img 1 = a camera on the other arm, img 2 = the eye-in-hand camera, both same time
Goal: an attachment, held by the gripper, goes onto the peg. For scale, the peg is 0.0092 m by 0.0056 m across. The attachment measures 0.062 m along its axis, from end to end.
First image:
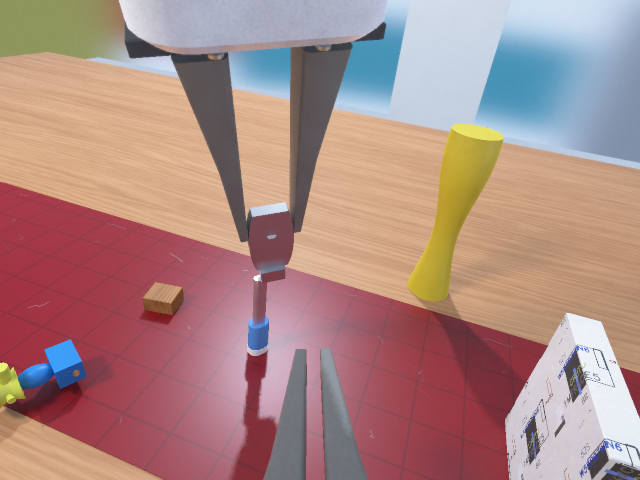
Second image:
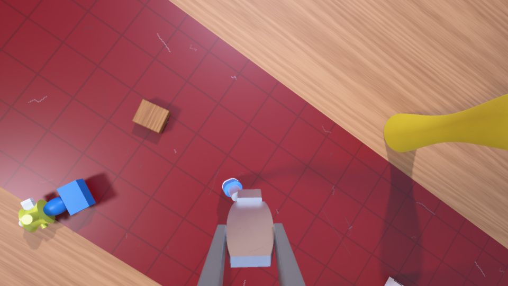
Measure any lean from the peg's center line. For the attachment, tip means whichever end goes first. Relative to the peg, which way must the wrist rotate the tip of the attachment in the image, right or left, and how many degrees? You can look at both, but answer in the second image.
Left, 7 degrees
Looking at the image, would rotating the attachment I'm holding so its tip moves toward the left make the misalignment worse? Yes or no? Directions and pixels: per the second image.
No
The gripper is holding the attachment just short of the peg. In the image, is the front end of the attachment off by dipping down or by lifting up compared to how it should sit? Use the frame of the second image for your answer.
up
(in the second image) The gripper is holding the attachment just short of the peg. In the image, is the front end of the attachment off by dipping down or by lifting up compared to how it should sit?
up
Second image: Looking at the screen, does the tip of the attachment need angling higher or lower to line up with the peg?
Lower
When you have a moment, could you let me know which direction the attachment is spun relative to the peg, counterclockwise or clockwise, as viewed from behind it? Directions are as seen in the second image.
Clockwise
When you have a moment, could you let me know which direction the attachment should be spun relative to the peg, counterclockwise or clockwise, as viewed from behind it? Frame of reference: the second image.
Counterclockwise
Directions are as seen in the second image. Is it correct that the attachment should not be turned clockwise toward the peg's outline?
Yes
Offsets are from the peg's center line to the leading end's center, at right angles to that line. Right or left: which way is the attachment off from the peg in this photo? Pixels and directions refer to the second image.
It's off to the right.
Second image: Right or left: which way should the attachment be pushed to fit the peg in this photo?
It should be pushed to the left.
